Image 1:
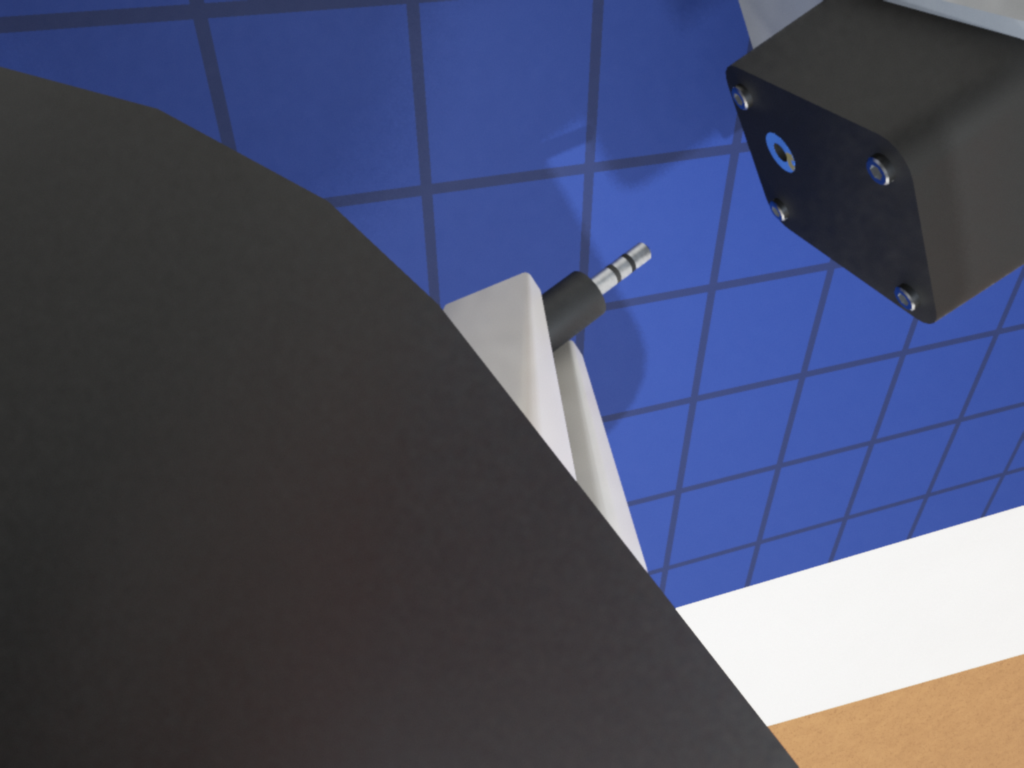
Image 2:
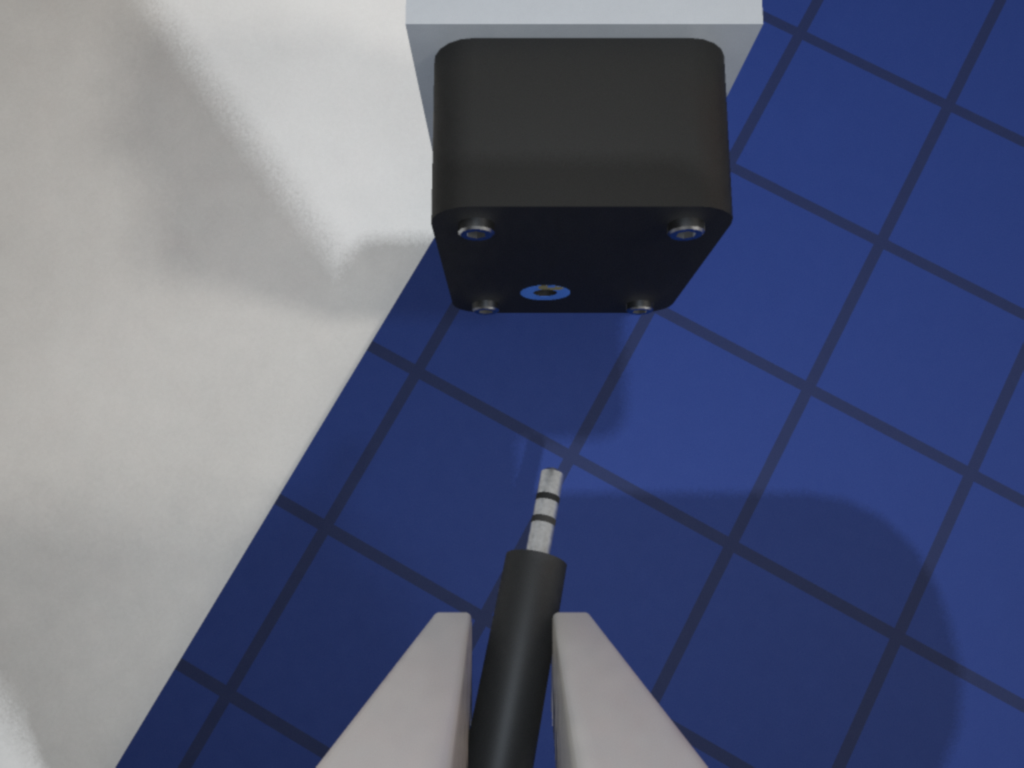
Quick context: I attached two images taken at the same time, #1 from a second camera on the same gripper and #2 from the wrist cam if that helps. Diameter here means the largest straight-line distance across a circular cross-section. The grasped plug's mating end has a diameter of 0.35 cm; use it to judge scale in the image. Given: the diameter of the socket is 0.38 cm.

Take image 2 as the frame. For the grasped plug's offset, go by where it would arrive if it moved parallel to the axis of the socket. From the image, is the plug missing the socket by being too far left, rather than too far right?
No
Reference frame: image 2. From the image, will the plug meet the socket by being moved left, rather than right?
Yes
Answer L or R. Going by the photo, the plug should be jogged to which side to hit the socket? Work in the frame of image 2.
L
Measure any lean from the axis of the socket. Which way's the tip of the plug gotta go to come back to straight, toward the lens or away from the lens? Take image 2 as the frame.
Toward
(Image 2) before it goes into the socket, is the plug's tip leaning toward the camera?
no
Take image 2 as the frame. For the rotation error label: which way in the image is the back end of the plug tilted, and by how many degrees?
Left, 10°
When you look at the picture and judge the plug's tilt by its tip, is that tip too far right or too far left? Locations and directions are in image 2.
The tip is too far right.
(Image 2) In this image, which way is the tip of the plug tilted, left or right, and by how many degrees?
Right, 10 degrees
